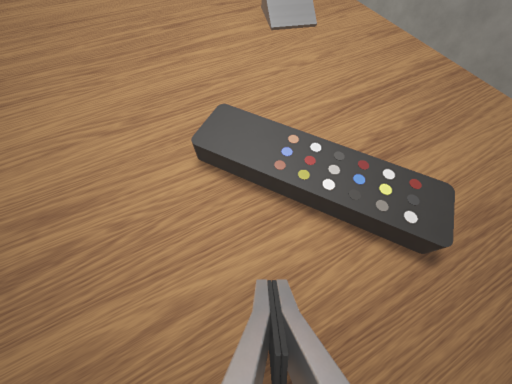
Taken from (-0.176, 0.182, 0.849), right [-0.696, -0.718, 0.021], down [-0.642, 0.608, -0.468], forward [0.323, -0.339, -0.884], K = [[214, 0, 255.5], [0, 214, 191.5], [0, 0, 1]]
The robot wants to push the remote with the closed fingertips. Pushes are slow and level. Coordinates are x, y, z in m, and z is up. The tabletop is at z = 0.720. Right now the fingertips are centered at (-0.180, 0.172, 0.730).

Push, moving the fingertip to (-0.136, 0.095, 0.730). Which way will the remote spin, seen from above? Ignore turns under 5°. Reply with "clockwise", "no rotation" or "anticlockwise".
clockwise

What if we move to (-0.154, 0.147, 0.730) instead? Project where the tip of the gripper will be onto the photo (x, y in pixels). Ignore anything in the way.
(268, 226)

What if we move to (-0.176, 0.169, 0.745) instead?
(271, 281)
